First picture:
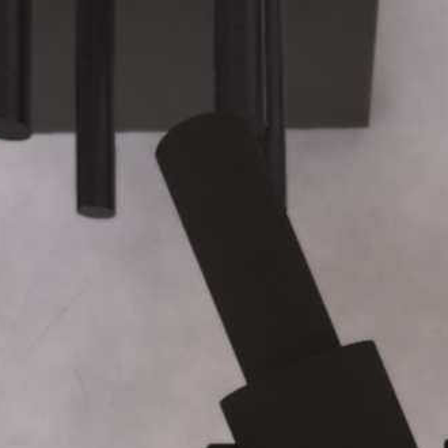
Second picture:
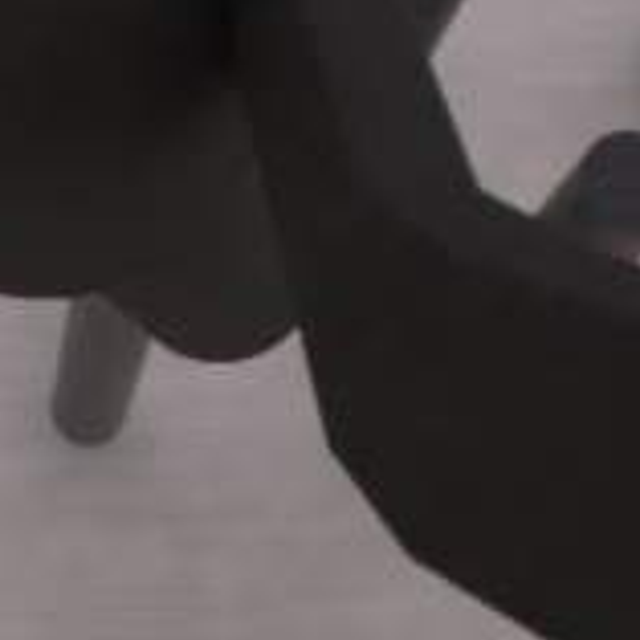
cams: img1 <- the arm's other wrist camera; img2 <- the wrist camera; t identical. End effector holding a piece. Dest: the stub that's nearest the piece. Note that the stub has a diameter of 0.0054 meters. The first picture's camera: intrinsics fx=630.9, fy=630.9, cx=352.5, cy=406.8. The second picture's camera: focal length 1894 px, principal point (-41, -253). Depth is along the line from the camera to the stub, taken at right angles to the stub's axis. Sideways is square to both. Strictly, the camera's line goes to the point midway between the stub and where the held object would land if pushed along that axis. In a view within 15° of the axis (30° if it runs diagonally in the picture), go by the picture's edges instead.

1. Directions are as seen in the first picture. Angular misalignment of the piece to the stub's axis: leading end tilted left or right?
left

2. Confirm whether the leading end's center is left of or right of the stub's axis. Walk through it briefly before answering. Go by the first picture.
Leading end at (203, 140), stub at (240, 125)
Gap along the axis ≈ 3.7 mm
Pushed straight on, it lands at (202, 104)
Its miss has a component of 37.9 px left
Scale that way ≈ 10.04 px/mm
Offset = 37.9 / 10.04 = 3.8 mm
Final answer: left
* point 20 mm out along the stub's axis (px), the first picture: (244, 313)
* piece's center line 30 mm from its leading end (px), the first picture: (318, 423)
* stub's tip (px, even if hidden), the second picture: (143, 195)
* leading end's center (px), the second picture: (221, 257)
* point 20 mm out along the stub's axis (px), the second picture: (184, 41)
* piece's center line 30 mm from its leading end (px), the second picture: (9, 28)
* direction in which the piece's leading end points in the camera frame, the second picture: [0.36, 0.48, 0.80]
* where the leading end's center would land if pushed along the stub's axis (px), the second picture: (212, 279)

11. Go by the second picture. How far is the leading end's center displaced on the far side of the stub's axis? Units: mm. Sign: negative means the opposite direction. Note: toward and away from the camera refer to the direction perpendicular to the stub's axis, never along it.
-2.8
